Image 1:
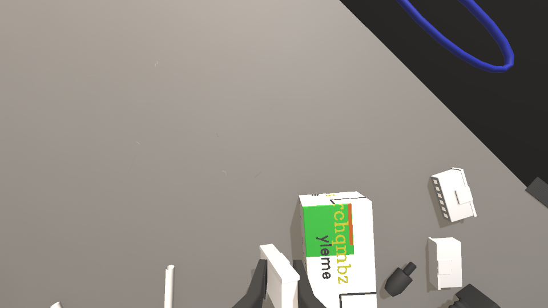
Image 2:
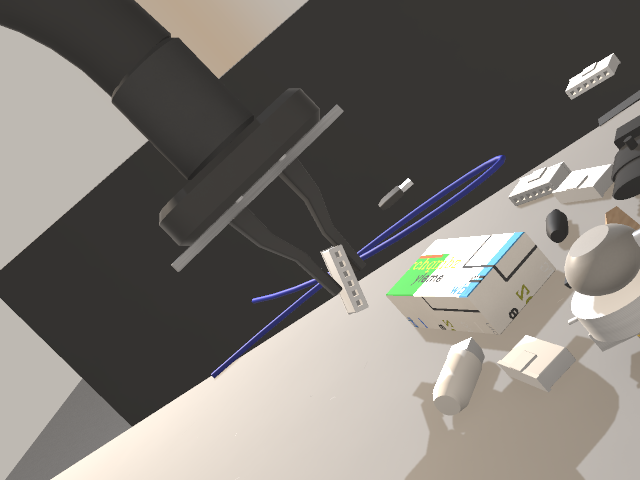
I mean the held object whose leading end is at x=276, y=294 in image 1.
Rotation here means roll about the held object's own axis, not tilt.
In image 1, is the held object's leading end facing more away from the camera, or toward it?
Away

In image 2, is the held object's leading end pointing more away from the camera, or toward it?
Toward

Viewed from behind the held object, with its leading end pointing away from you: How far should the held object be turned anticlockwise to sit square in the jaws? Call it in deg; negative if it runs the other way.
-21

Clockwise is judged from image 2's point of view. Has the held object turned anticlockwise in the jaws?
No

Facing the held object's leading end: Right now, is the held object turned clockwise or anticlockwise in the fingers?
Clockwise
